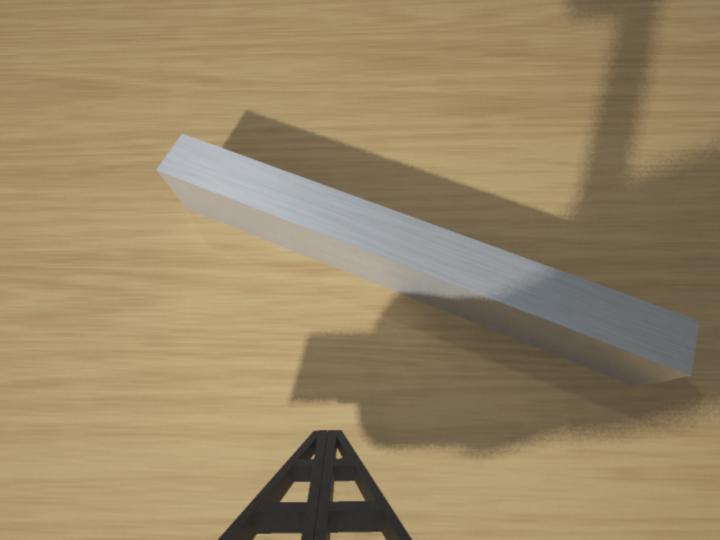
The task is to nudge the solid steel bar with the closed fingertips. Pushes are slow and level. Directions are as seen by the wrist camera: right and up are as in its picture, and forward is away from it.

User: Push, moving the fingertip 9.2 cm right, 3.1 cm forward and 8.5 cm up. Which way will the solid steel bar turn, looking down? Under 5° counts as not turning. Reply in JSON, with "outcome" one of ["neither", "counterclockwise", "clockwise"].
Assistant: {"outcome": "counterclockwise"}
